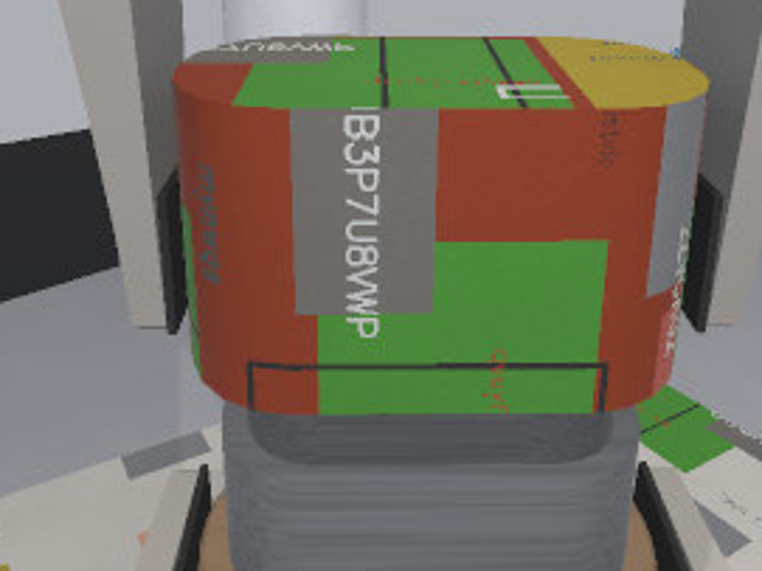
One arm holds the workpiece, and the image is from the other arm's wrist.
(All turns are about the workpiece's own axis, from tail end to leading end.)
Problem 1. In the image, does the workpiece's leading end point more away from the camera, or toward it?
Away
